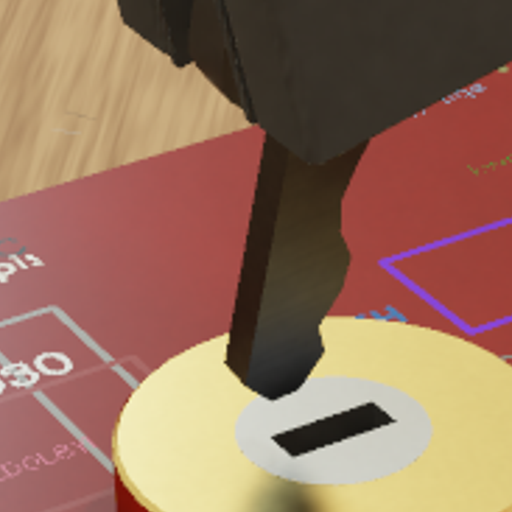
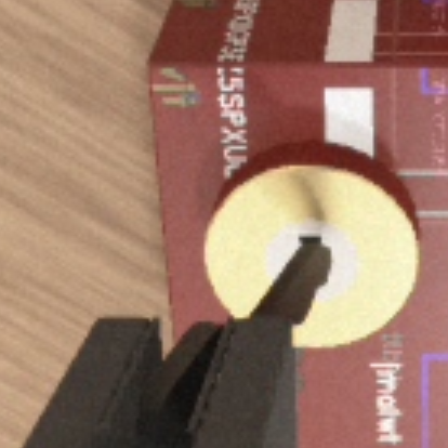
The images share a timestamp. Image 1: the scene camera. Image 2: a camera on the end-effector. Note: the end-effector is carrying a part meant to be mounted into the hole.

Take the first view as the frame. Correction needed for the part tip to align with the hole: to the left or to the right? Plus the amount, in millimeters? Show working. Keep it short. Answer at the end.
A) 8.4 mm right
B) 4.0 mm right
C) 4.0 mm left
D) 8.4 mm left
Leading end at [274, 384], hole at [333, 429]
Gap along the axis ≈ 3.9 mm
Pushed straight in, it lands at [276, 430]
Its miss has a component of 56.7 px to the left
Scale that way ≈ 14.11 px/mm
Offset = 56.7 / 14.11 = 4.0 mm
Answer: B
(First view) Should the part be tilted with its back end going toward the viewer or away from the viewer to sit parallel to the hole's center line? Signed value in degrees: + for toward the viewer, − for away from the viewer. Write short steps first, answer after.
If it were straight, the part would be seen about 58° from end-on
It's seen about 44° from end-on
Its back end leans 58 - 44 = 14° toward the viewer, so its leading end points away from the viewer
Answer: -14
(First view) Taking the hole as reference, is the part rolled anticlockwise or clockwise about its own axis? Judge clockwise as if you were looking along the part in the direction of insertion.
Anticlockwise
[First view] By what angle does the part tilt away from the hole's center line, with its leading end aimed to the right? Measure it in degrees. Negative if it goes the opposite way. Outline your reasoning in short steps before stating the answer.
Leading end at [274, 384]
20 mm back along its center line: [314, 180]
If it were straight, that would be at [267, 133]
The difference has a component of 46.7 px to the right
At about 14.92 px/mm, that's 46.7 / 14.92 = 3.1 mm
Its back end leans asin(3.1 / 20) = 9° that way, so its leading end points to the left
Answer: -9
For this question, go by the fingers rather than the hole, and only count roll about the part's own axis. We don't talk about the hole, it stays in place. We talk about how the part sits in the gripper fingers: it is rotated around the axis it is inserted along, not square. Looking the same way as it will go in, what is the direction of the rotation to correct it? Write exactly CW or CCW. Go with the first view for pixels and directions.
CW
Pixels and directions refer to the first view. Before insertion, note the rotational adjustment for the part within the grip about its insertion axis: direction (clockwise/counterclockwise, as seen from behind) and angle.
Clockwise, 6°
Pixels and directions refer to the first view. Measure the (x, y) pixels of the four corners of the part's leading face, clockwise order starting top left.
[250, 378], [278, 366], [299, 389], [271, 402]
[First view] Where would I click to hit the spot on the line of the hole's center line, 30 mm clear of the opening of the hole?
[324, 51]
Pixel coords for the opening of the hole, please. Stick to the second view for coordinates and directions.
[311, 260]
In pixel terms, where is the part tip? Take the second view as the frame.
[323, 254]
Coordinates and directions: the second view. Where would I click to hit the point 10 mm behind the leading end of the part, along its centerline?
[296, 292]
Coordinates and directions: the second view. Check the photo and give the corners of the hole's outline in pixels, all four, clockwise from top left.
[299, 235], [321, 235], [323, 285], [301, 285]
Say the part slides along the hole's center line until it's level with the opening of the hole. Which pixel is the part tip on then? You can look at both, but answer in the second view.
[325, 240]
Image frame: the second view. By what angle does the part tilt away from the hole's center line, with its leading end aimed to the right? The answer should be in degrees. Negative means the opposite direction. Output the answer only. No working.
17
